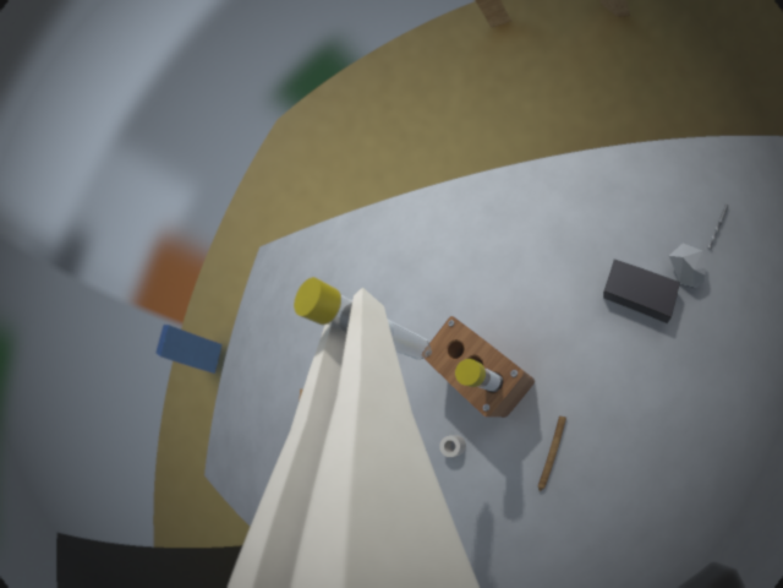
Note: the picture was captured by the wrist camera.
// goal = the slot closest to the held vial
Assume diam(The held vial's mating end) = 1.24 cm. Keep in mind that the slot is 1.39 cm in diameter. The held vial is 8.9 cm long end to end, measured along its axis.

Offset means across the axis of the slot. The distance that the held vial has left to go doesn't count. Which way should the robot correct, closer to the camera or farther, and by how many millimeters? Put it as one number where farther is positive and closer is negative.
-3 mm
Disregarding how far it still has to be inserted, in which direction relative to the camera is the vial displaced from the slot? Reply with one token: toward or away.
away
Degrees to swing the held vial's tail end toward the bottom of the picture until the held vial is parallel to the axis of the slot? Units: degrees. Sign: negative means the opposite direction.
0
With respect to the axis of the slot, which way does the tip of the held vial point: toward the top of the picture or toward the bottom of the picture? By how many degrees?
0 degrees
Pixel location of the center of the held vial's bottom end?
[429, 352]
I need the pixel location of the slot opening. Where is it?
[473, 365]
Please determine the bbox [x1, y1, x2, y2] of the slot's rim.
[464, 356, 482, 375]
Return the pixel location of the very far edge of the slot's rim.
[465, 362]
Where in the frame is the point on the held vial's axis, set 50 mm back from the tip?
[374, 328]
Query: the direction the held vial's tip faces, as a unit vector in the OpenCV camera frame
[0.58, 0.37, 0.73]
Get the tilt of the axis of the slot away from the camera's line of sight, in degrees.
23 degrees
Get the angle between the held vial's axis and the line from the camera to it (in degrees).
32 degrees
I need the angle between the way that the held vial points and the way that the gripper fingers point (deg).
63 degrees
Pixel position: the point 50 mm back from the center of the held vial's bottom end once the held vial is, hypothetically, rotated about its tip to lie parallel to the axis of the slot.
[374, 327]
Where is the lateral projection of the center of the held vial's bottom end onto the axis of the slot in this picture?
[437, 348]
